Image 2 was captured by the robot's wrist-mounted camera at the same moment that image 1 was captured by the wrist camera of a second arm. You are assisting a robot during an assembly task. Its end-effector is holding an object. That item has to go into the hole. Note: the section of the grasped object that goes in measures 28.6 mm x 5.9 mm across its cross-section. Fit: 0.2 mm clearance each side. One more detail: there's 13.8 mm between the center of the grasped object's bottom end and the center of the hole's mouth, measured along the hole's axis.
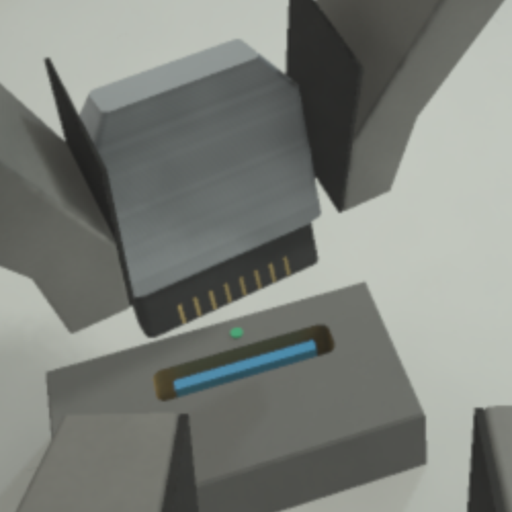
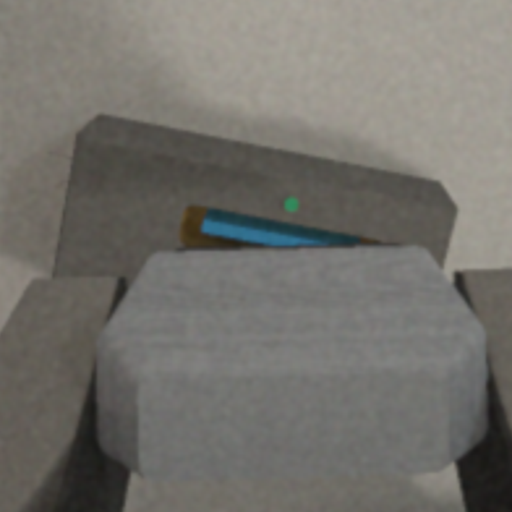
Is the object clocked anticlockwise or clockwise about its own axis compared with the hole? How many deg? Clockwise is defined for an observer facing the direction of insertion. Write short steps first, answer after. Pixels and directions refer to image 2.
Across its leading end, its midline runs from [170, 271] to [406, 266]
Matched to the hole, that would run from [172, 245] to [403, 291]
So it's rolled about 13° anticlockwise
Answer: anticlockwise, 13°
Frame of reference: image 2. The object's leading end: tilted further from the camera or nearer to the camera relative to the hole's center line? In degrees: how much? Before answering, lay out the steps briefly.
Leading end at [289, 268]
30 mm back along its center line: [293, 378]
If it were straight, that would be at [290, 425]
The difference has a component of 45.1 px nearer to the camera
At about 11.24 px/mm, that's 45.1 / 11.24 = 4.0 mm
Its back end leans asin(4.0 / 30) = 8° that way, so its leading end points further from the camera
Answer: further, 8°
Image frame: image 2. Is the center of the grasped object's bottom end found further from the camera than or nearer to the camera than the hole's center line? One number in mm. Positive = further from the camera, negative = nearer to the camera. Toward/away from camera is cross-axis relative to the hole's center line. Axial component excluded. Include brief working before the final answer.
Image 2: leading end at [289, 268], hole at [282, 243]
Image 1: leading end at [230, 290], hole at [244, 361]
Let g be the gap along the axis, d the offset away from image 2's camera, and s the offset to the right in image 2
s ≈ 0.8 mm
In image 2 it looks 3.0 mm out along the axis: 0.38 g + 0.92 d - 0.01 s = 3.0
In image 1 it looks 10.8 mm out along the axis: 0.64 g - 0.75 d + 0.19 s = 10.8
Solving: g = 13.8 mm, d = -2.4 mm
Answer: -2.4
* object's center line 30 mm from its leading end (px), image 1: [187, 122]
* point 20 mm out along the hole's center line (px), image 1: [225, 274]
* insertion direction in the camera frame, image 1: [0.07, 0.77, 0.63]
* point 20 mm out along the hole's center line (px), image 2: [281, 312]
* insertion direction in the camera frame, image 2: [-0.02, -0.17, 0.99]
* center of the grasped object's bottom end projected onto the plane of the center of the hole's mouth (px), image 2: [288, 226]
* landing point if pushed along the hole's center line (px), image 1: [243, 348]
